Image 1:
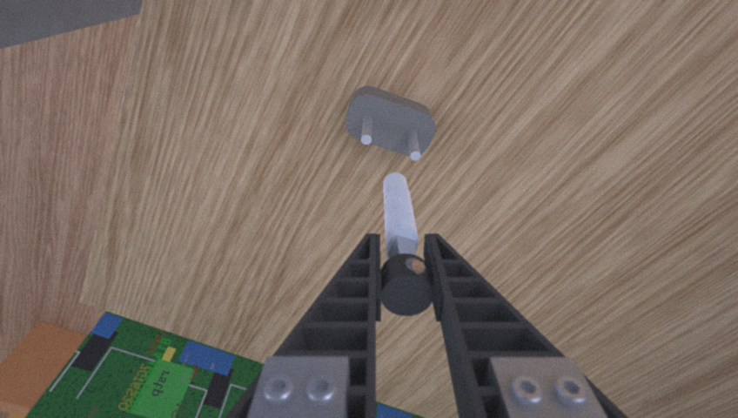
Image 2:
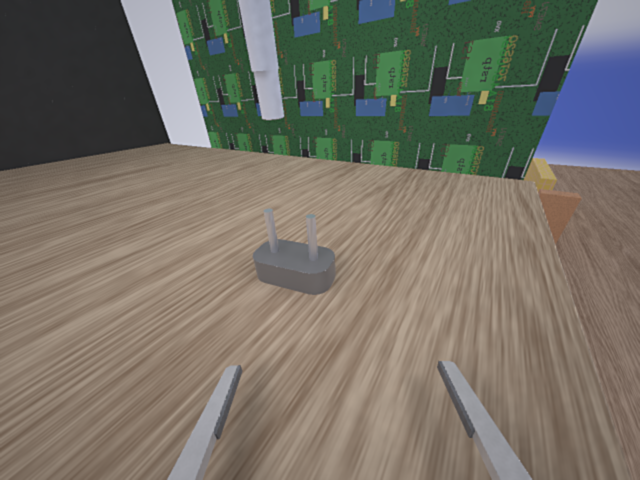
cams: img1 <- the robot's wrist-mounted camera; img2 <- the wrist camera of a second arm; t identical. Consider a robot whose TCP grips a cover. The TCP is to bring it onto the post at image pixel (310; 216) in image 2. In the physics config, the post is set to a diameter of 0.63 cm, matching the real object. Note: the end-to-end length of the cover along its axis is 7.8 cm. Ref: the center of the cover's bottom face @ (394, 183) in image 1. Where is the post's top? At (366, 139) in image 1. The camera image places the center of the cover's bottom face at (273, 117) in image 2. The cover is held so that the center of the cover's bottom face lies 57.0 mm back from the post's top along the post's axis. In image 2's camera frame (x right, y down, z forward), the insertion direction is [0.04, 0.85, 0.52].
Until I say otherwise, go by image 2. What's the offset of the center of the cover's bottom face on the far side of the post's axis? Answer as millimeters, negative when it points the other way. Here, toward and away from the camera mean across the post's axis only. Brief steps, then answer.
Image 2: leading end at (273, 117), post at (310, 216)
Image 1: leading end at (394, 183), post at (366, 139)
Let g be the gap along the axis, d the offset away from image 2's camera, and s the offset to the right in image 2
s ≈ -15.3 mm
In image 2 it looks 50.6 mm out along the axis: 0.9 g + 0.43 d + 0.02 s = 50.6
In image 1 it looks 18.9 mm out along the axis: 0.41 g + 0.89 d + 0.22 s = 18.9
Solving: g = 57.2 mm, d = -1.3 mm
Answer: -1.3
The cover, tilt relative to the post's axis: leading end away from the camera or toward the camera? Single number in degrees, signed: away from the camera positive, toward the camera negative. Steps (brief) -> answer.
If it were straight, the cover would be seen about 87° from end-on
It's seen about 81° from end-on
Its tail end leans 87 - 81 = 6° toward the camera, so its leading end points away from the camera
Answer: 6
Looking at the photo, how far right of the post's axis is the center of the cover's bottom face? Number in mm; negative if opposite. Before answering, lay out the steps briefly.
Leading end at (273, 117), post at (310, 216)
Gap along the axis ≈ 57.0 mm
Pushed straight on, it lands at (286, 219)
Its miss has a component of 24.2 px left
Scale that way ≈ 1.58 px/mm
Offset = 24.2 / 1.58 = 15.3 mm
Answer: -15.3
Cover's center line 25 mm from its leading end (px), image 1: (397, 208)
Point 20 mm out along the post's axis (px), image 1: (365, 154)
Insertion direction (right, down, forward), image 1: [0.02, -0.57, 0.82]
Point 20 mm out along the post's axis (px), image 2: (308, 185)
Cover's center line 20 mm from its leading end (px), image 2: (265, 68)
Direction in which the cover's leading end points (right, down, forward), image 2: [0.06, 0.79, 0.61]
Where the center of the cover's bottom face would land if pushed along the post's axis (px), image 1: (391, 134)
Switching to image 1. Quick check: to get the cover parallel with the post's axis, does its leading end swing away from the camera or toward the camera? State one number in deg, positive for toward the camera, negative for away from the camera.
6
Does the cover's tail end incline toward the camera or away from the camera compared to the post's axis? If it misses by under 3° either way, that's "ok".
Toward
